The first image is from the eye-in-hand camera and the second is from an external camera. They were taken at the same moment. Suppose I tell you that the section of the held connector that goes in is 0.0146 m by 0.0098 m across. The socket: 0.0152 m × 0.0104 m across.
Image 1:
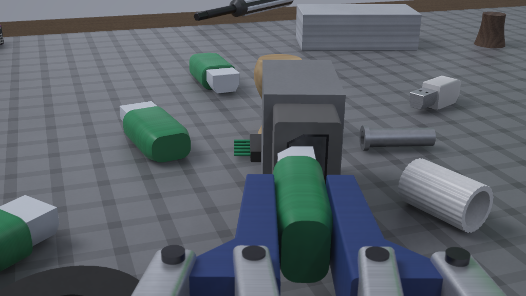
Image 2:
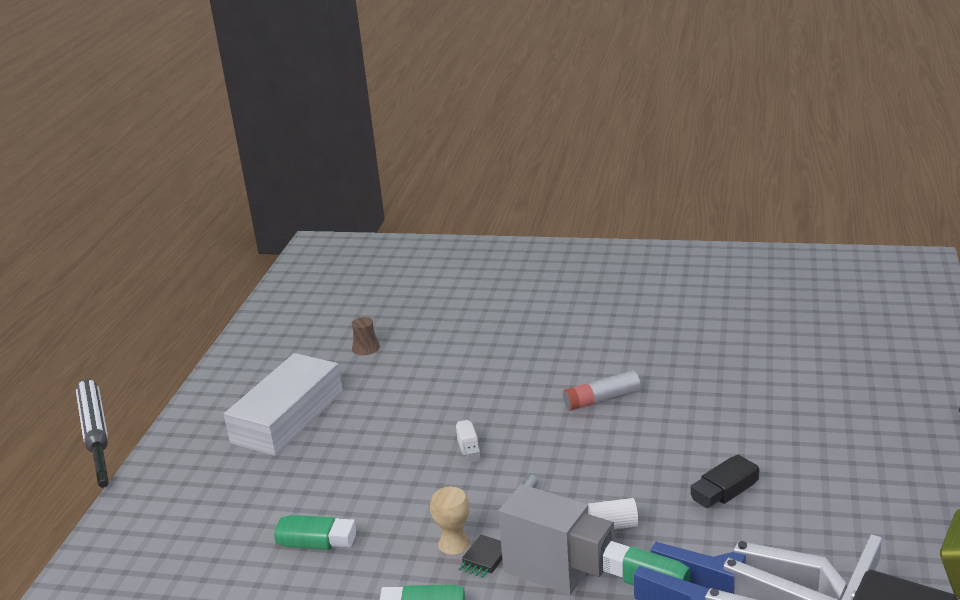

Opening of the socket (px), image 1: [306, 161]
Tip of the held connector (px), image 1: [294, 169]
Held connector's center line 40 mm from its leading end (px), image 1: [304, 243]
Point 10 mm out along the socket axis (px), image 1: [309, 176]
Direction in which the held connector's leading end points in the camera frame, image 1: [0.00, -0.38, 0.92]
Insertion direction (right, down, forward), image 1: [0.00, -0.38, 0.92]
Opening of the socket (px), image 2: [606, 549]
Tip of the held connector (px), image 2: [607, 557]
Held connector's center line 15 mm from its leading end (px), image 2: [633, 566]
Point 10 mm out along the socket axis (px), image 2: [624, 555]
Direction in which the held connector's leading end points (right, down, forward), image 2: [-0.85, -0.19, 0.48]
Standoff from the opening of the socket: 2.0 mm
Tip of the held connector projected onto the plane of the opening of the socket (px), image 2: [603, 556]
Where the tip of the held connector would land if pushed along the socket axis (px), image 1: [294, 166]
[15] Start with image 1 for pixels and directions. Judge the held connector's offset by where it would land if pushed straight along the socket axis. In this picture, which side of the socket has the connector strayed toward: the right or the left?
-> It has strayed toward the left.
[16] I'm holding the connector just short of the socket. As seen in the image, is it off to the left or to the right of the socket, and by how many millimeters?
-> To the left, 3.9 mm
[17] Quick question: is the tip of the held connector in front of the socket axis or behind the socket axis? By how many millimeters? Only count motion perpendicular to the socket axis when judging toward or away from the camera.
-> Behind, 1.1 mm
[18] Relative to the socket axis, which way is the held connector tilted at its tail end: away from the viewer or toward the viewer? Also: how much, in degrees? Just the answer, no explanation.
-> 0 degrees
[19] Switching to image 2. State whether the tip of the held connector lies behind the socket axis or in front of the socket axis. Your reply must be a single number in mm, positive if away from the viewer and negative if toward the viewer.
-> -1.3
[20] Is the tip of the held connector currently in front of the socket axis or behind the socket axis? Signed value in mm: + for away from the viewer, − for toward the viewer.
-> -1.3
